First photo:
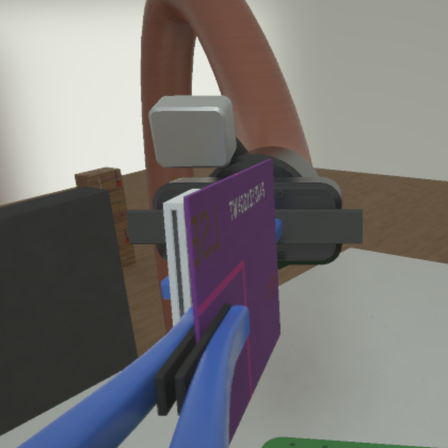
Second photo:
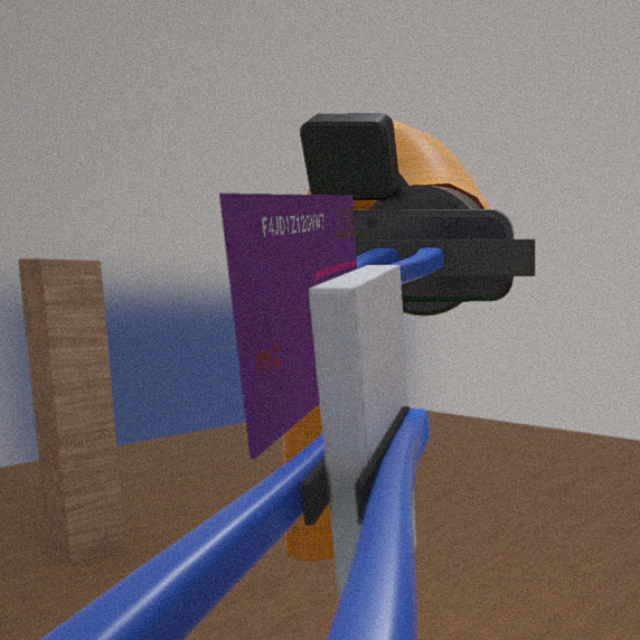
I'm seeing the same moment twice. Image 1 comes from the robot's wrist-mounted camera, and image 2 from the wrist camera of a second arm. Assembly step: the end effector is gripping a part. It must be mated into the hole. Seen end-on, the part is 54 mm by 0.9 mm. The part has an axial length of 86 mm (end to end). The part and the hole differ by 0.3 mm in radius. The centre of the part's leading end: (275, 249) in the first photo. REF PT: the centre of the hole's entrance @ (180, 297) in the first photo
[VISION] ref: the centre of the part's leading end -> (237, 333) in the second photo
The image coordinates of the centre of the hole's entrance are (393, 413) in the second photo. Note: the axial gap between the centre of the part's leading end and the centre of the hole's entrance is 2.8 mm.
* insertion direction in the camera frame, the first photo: [0.01, -0.28, 0.96]
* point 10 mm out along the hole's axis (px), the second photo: (402, 399)
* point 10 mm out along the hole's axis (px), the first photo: (171, 306)
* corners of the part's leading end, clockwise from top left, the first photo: (269, 163), (272, 163), (280, 329), (277, 329)
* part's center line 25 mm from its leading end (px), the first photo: (260, 268)

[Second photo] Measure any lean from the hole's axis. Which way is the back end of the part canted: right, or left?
It's canted right.

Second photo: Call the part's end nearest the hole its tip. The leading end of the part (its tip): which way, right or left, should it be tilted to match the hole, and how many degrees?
Right, 2.3°

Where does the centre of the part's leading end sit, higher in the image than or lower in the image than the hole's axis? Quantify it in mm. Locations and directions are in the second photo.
15.8 mm higher

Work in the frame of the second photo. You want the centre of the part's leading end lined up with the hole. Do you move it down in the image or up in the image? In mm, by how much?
15.8 mm down
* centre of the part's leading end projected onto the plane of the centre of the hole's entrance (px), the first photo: (276, 247)

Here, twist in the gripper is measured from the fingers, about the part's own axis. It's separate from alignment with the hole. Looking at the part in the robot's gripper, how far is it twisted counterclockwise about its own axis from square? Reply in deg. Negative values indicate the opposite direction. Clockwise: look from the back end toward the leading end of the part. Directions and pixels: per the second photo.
+0.7

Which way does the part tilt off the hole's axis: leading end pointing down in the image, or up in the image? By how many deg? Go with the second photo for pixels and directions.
0.1 degrees down
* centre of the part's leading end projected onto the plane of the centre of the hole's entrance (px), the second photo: (231, 336)
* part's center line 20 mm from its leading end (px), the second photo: (276, 317)

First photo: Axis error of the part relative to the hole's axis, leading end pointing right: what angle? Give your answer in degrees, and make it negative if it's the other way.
+2.3
